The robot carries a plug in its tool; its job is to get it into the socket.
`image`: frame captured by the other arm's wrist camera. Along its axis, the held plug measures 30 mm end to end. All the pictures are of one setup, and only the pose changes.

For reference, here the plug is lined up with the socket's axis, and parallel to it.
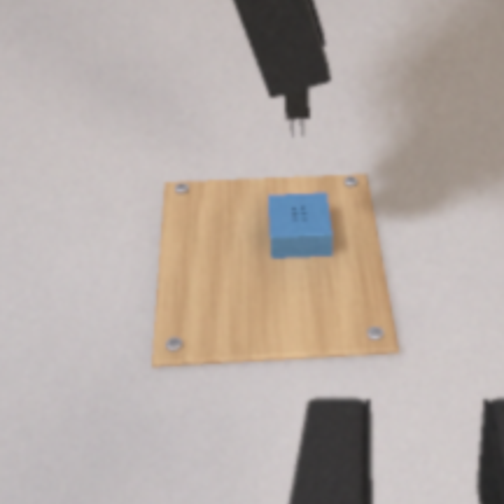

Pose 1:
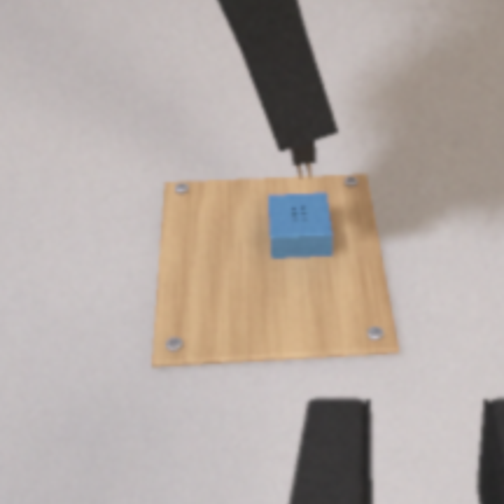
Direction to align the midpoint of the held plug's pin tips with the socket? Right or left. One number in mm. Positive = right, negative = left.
-1.5
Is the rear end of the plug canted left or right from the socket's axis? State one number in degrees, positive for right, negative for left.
-3
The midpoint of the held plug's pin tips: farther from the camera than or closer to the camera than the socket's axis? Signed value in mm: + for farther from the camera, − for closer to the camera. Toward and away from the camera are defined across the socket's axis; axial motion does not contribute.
-1.4
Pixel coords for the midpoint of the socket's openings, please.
(299, 213)

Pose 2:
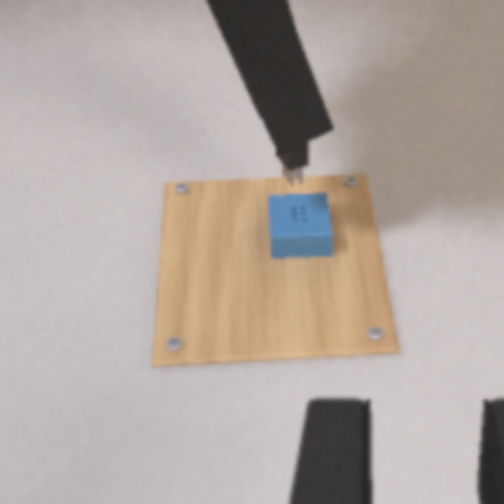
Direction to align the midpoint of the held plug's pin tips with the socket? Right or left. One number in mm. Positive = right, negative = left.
1.5
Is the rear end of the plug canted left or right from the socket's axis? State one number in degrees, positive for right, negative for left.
0
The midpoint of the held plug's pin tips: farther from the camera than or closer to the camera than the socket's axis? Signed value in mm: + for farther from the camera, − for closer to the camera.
-0.8
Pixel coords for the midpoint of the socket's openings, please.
(299, 213)

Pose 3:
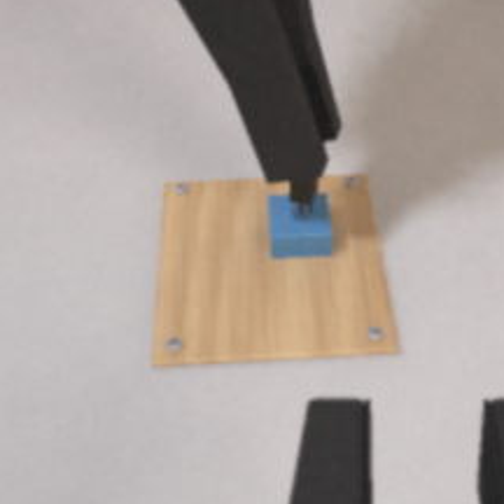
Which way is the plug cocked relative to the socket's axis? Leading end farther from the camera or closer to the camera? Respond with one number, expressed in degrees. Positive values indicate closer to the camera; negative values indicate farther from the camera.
2
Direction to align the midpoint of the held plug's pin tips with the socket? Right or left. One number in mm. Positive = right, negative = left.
-1.5
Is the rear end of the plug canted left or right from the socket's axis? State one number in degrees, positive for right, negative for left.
0
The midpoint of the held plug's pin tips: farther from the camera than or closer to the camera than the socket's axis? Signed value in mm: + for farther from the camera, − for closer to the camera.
-0.5
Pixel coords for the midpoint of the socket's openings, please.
(299, 213)

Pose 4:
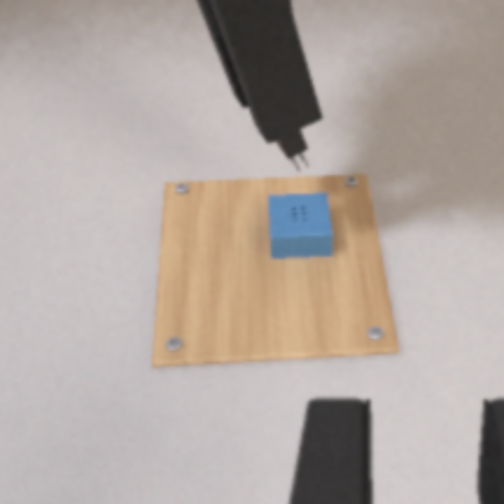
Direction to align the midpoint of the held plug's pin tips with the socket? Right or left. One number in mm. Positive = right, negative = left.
-0.4
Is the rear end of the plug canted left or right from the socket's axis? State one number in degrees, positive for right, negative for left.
-17
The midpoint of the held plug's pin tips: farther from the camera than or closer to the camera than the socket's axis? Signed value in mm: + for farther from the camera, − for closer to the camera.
-1.1
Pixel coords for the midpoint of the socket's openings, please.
(299, 213)

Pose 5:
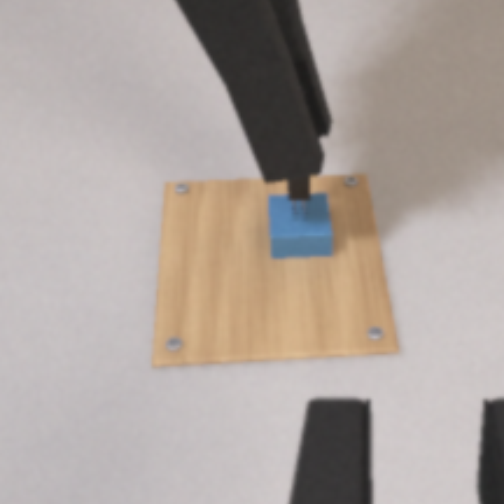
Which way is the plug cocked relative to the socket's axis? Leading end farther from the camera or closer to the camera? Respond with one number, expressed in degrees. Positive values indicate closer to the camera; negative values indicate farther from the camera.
0
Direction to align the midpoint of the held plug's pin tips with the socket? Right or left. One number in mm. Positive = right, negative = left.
0.0
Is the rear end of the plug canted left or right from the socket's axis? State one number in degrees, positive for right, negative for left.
0
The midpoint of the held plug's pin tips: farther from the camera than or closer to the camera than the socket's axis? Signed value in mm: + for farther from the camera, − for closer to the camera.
0.0
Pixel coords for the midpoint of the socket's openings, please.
(299, 213)
